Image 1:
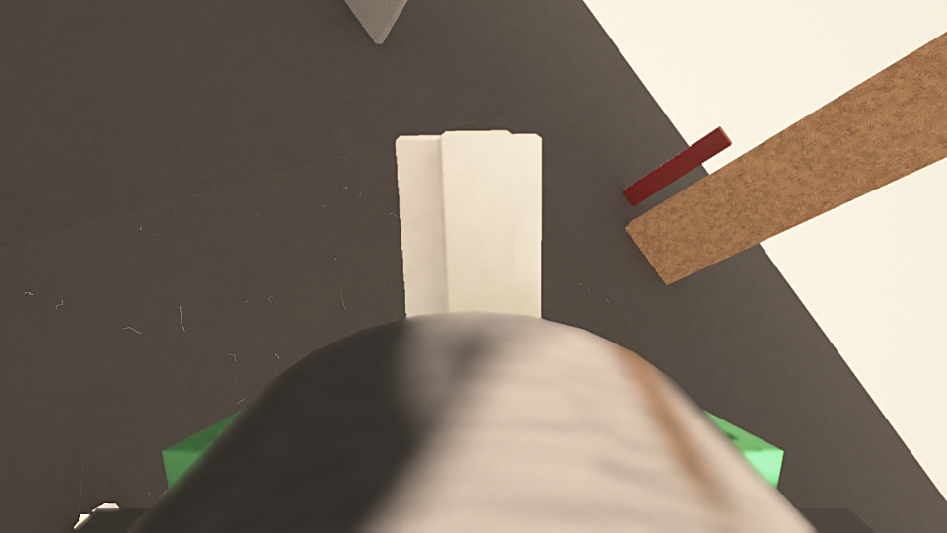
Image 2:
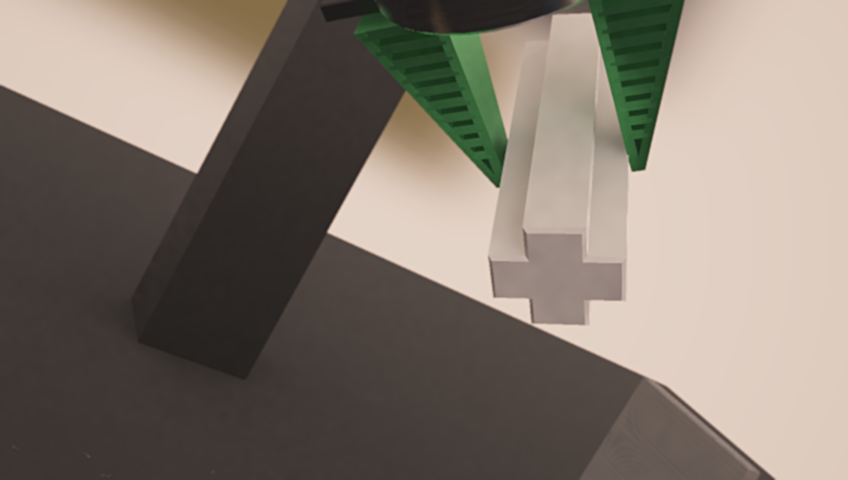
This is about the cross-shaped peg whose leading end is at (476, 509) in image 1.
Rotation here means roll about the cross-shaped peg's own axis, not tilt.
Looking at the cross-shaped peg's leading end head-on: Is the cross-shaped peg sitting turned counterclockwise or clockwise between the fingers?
Clockwise
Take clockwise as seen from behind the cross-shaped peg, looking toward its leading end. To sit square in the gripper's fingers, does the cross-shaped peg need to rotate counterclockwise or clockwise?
Clockwise
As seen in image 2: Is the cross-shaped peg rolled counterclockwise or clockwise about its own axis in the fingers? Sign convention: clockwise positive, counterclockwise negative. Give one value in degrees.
10
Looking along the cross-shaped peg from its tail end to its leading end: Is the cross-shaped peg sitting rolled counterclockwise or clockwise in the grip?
Counterclockwise
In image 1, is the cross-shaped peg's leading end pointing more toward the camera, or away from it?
Away
